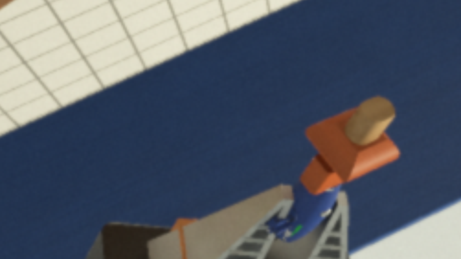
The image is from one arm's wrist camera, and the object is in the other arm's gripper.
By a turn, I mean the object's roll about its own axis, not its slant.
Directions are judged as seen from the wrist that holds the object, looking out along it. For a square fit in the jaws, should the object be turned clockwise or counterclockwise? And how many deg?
Counterclockwise, 29.9°
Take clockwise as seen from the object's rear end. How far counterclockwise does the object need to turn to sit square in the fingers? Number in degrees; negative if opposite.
29.9
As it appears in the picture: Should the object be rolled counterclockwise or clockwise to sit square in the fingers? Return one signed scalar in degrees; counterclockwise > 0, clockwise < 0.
-29.9
